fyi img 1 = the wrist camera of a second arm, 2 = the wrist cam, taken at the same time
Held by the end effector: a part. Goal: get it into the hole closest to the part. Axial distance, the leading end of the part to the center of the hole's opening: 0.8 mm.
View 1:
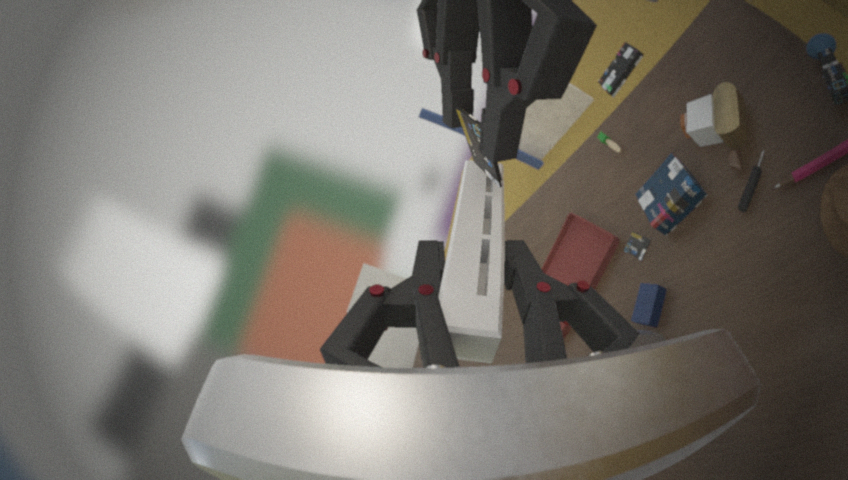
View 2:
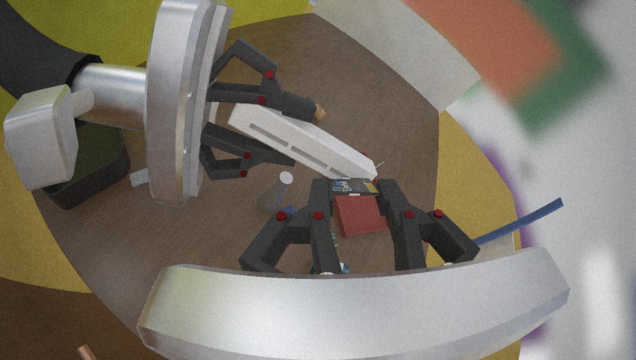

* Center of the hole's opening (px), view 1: (489, 177)
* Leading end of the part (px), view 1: (488, 173)
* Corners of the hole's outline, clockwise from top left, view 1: (487, 164), (493, 165), (492, 192), (485, 192)
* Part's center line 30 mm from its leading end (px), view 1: (471, 121)
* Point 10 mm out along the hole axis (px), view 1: (491, 158)
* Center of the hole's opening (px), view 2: (346, 177)
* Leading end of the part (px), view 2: (350, 179)
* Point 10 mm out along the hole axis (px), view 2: (348, 187)
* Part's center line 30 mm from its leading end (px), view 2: (356, 192)
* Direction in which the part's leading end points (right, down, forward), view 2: [0.03, -0.23, 0.97]
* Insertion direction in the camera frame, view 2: [0.00, -0.56, 0.83]
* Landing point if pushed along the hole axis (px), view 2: (349, 178)
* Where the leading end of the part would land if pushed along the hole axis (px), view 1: (488, 174)
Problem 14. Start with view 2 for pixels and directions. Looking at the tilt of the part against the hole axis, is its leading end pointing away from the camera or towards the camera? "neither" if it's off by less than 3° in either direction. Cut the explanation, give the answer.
Away
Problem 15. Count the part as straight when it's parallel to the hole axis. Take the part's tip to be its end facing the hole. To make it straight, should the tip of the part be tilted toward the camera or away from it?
The tip should be tilted 21° toward the camera.
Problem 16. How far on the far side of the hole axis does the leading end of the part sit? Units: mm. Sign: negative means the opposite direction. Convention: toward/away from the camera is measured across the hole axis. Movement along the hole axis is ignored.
0.9
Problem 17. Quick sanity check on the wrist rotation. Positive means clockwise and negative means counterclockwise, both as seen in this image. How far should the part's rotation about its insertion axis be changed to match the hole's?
32°
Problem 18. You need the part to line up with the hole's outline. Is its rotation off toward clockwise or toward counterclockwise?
It's off toward counterclockwise.
